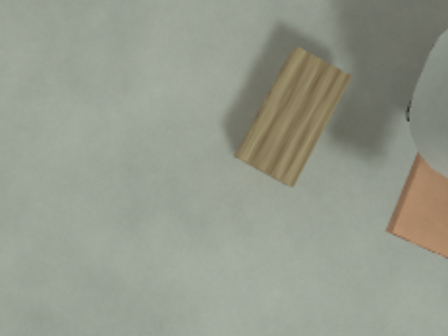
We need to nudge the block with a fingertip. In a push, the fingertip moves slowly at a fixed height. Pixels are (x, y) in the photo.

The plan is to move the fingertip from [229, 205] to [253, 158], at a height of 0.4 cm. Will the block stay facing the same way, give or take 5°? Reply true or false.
true
